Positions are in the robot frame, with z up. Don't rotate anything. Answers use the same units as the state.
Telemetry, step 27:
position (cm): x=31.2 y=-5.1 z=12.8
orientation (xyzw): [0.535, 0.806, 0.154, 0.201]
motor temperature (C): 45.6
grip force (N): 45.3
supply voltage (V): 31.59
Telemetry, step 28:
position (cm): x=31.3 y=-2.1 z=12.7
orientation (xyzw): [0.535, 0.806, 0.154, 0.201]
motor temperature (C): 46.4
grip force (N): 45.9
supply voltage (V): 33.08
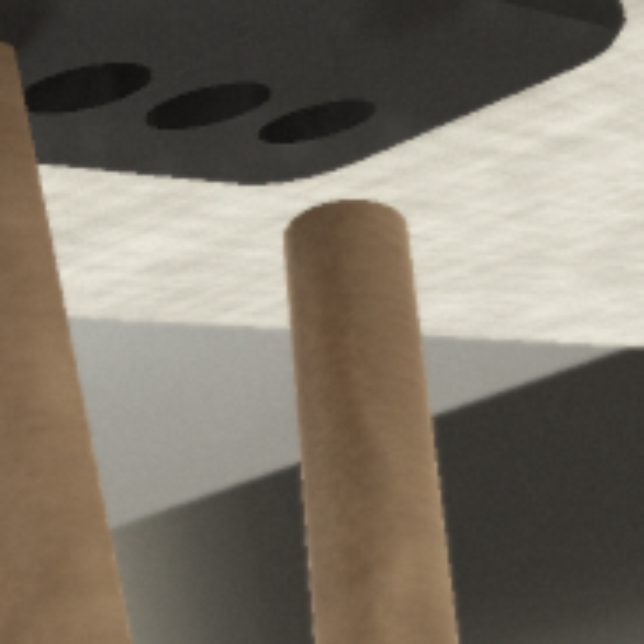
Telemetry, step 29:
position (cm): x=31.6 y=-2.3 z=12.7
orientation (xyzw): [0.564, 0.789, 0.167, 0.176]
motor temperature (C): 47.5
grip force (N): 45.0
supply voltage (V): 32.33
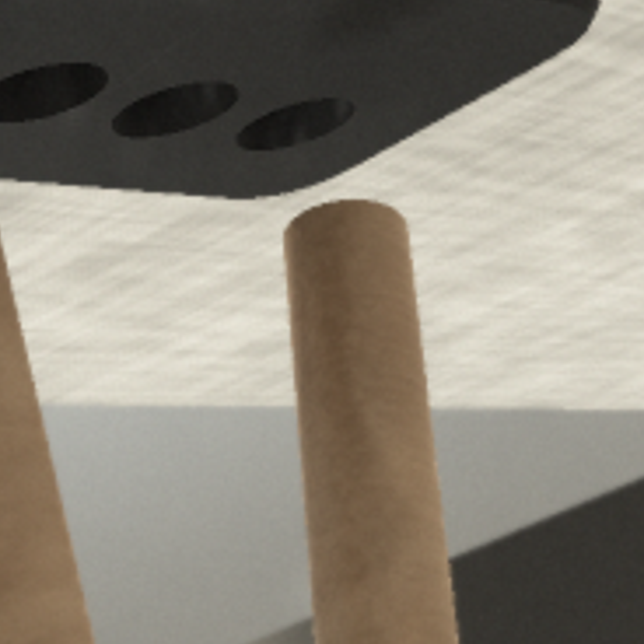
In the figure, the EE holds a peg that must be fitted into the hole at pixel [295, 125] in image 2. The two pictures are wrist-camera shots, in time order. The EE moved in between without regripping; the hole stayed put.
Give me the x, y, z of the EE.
x=31.6 y=-2.3 z=12.7
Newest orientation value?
[0.564, 0.789, 0.167, 0.176]
